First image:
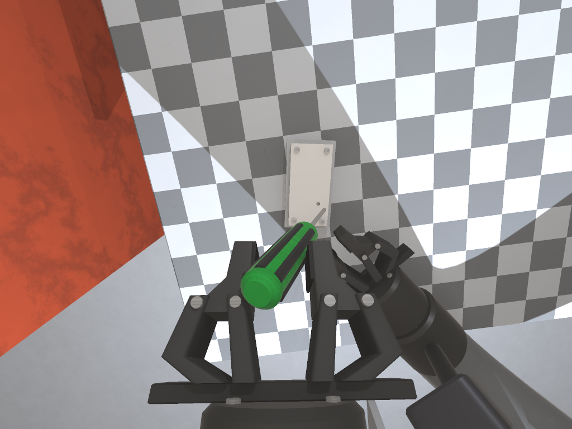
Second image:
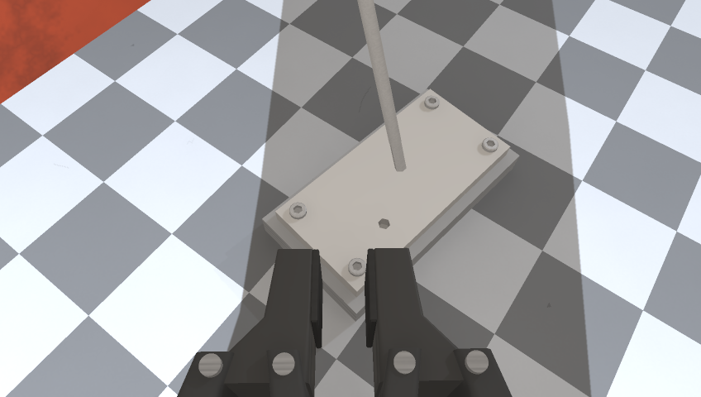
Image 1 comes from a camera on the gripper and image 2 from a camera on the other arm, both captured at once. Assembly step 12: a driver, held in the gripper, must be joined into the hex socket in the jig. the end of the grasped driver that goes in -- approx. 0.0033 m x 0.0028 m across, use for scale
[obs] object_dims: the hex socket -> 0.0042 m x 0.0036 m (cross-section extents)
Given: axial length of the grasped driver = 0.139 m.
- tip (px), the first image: [324, 209]
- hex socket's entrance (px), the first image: [318, 203]
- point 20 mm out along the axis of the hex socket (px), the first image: [321, 208]
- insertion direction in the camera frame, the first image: [-0.02, -0.25, 0.97]
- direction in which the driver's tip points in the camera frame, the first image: [0.32, -0.24, 0.92]
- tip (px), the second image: [400, 168]
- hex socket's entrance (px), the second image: [384, 223]
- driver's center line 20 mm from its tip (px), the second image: [388, 111]
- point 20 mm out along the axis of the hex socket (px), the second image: [389, 193]
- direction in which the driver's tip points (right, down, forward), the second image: [0.22, 0.67, 0.70]
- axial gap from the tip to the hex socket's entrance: 32.1 mm
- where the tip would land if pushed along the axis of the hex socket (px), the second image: [390, 221]
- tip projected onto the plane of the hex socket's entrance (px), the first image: [319, 201]
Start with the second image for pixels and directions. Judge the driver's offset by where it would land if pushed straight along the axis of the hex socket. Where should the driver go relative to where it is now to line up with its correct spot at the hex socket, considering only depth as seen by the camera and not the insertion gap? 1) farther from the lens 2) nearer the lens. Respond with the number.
2
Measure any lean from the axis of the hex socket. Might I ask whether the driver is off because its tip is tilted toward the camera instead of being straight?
Yes
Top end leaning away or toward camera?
away
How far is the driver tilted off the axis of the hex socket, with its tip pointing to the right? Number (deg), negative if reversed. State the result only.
16
